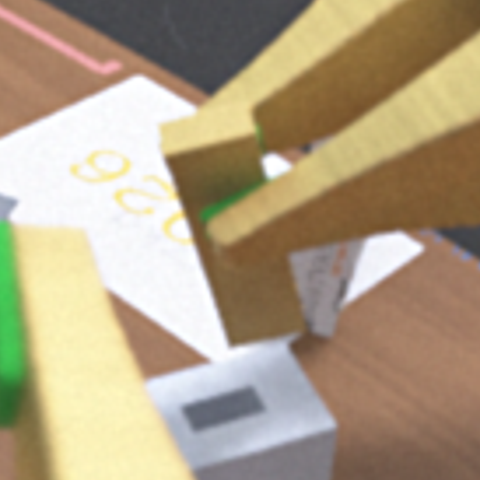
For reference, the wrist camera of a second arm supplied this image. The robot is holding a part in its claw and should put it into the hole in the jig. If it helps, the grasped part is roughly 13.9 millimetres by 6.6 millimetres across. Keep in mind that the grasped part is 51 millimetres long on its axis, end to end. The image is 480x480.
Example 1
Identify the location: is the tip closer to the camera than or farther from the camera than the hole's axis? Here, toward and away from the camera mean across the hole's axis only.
Farther
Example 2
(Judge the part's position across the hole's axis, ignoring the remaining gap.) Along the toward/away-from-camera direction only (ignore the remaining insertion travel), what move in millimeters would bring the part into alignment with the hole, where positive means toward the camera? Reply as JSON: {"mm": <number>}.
{"mm": 3.5}
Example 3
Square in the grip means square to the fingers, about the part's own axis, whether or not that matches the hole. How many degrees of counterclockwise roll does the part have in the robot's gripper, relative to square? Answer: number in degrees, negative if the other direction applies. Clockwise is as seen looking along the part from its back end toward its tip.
-16
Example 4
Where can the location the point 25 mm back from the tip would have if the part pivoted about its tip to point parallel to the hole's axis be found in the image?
(271, 210)
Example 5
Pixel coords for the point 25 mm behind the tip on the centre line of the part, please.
(238, 236)
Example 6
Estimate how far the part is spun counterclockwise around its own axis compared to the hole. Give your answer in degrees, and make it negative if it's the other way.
-16
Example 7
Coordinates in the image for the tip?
(264, 325)
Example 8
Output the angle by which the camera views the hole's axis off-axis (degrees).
44
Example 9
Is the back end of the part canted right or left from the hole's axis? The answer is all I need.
Left
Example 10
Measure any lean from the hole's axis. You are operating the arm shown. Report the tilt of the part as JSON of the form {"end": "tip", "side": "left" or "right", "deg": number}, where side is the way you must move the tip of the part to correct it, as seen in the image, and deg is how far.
{"end": "tip", "side": "left", "deg": 12}
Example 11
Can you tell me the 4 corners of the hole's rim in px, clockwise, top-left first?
(179, 405), (252, 384), (267, 411), (193, 432)
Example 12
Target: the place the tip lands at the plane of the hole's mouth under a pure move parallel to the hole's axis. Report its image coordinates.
(259, 396)
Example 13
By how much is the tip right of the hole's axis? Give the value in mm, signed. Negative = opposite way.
6.3
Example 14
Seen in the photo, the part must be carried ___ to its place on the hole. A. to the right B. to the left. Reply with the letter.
B
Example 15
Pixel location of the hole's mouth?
(223, 408)
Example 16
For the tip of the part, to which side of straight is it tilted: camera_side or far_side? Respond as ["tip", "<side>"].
["tip", "far_side"]
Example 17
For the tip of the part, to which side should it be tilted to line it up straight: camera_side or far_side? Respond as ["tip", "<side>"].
["tip", "camera_side"]
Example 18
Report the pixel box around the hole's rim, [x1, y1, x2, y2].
[179, 384, 267, 432]
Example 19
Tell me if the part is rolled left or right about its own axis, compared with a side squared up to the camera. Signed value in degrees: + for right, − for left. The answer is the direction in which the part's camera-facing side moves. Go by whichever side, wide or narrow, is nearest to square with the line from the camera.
-4
